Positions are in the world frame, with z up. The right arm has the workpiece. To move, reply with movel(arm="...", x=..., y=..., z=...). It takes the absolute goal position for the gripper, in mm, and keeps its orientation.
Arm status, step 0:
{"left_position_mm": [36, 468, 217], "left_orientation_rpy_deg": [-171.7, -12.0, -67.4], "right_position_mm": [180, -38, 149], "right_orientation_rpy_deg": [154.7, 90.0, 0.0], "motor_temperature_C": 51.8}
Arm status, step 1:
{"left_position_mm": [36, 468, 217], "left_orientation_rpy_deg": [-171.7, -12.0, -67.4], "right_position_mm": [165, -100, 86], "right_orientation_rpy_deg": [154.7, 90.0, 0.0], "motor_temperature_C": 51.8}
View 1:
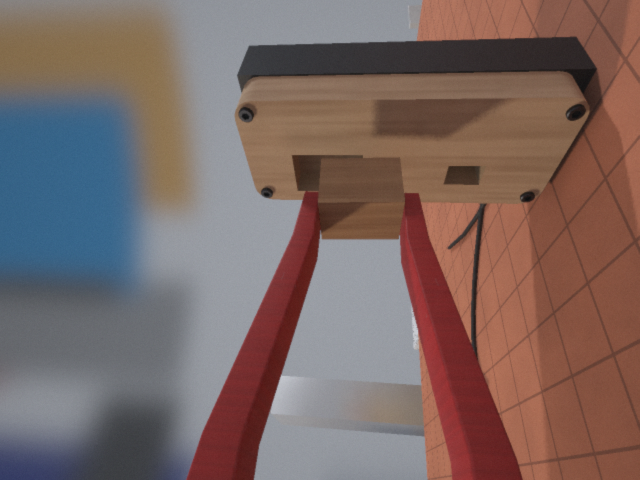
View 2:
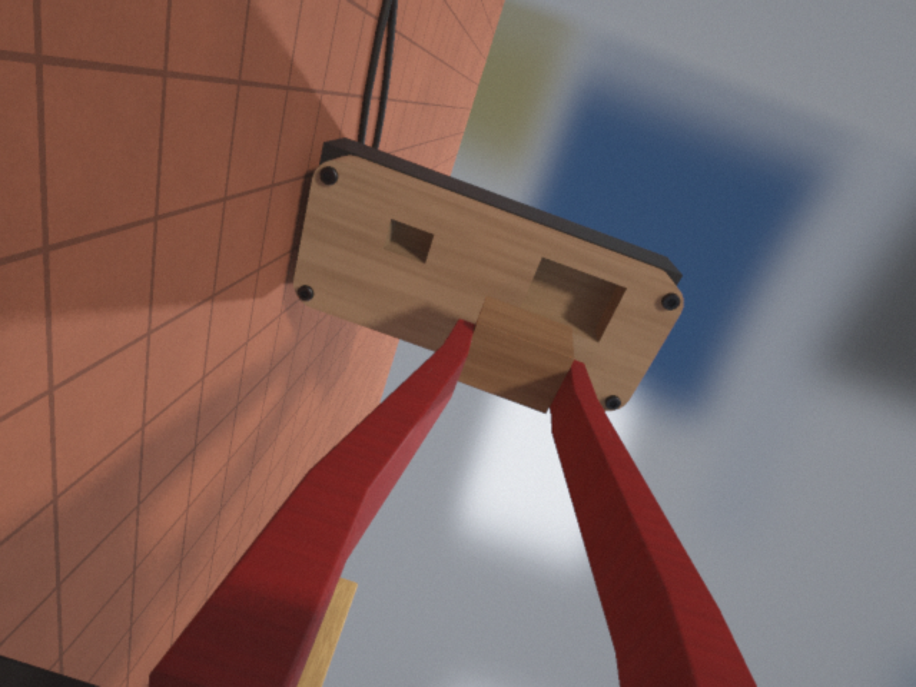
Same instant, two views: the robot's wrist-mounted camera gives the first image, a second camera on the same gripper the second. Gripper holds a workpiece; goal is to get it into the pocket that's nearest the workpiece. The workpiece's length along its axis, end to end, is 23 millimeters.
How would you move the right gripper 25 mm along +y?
movel(arm="right", x=165, y=-75, z=86)
